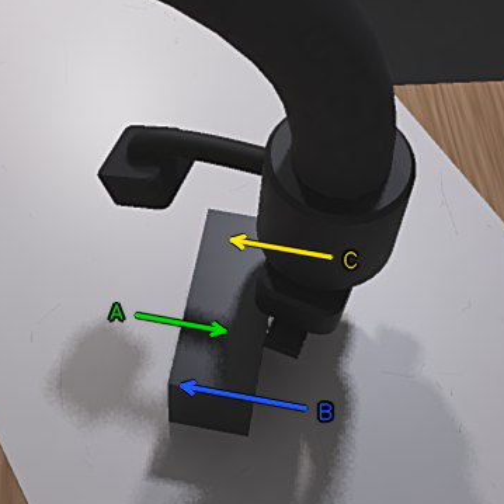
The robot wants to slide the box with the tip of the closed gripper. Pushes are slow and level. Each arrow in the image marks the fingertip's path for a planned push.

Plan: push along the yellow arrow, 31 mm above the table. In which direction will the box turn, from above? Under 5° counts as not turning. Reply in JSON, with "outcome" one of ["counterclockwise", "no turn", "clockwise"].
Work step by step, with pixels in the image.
The push goes from (330, 257) to (232, 239).
In the image, it goes mostly left.
The center of mass is at (227, 320). Projected to the push's height, it's at (228, 314).
The push's line passes above the center of mass.
Pushing left, above the center of mass, turns it counterclockwise.
Answer: {"outcome": "counterclockwise"}
